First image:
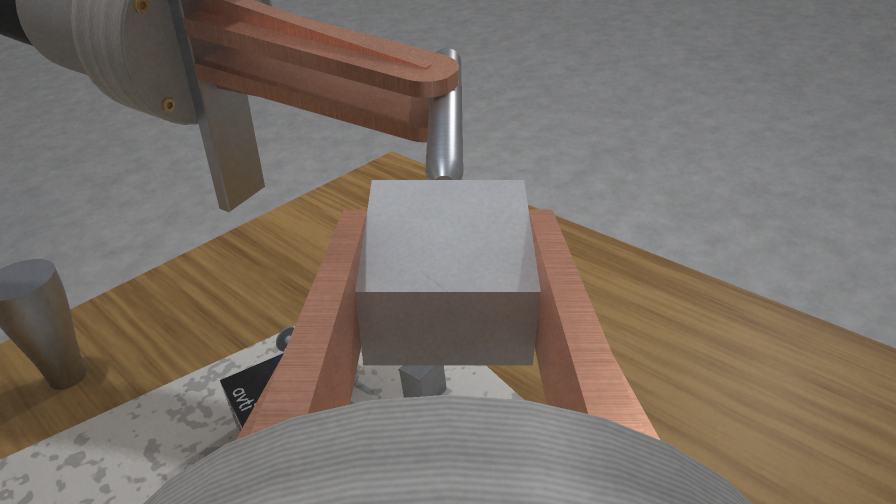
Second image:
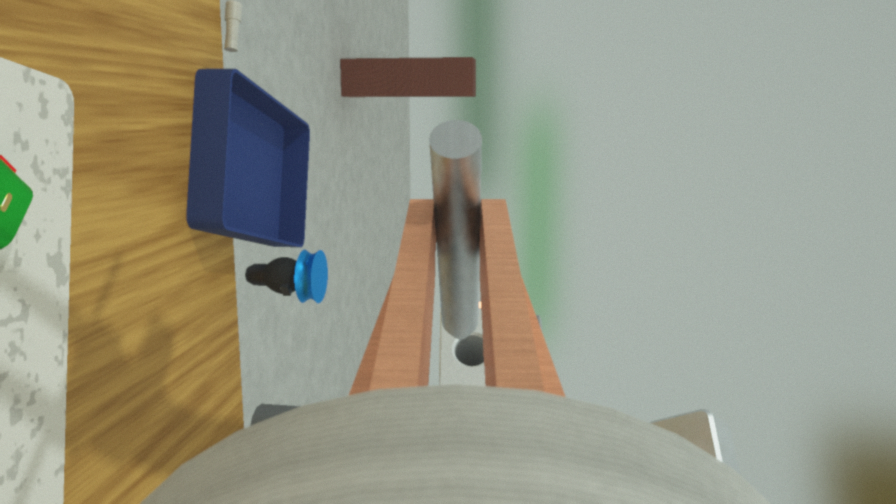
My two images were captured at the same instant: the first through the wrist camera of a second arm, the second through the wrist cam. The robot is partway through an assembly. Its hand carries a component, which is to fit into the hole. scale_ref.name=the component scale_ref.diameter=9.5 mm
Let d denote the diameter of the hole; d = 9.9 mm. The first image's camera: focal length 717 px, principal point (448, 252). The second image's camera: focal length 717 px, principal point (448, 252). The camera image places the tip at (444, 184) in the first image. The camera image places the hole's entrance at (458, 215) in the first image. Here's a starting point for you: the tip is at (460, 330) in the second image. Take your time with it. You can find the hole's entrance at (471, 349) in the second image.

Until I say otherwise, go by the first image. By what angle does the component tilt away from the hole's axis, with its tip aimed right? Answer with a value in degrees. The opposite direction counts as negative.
0
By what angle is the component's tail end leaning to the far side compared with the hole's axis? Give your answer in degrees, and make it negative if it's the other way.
1
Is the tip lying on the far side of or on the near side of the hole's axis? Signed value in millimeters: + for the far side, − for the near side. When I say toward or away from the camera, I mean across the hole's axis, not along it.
3.3
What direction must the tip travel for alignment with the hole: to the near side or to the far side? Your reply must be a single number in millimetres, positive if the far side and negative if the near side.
-3.3
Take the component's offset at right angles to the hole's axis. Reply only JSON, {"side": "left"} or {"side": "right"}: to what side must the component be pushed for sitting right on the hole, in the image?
{"side": "right"}
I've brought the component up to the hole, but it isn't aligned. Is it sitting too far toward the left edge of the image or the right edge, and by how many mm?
The left edge, 3.3 mm
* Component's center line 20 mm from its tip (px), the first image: (444, 143)
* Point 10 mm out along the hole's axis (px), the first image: (457, 189)
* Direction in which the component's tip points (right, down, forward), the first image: [-0.01, 0.62, -0.79]
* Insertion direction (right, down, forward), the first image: [0.00, 0.63, -0.77]
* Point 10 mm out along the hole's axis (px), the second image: (472, 332)
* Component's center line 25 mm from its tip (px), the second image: (459, 279)
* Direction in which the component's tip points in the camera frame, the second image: [0.03, 0.57, 0.82]
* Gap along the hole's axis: 17.1 mm
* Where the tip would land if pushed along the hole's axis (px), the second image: (460, 359)
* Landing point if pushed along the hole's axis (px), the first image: (443, 227)
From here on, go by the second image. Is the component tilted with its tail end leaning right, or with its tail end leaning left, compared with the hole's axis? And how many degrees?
1 deg left
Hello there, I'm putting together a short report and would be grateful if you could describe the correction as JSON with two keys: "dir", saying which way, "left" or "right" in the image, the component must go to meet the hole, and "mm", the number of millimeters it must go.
{"dir": "right", "mm": 3.2}
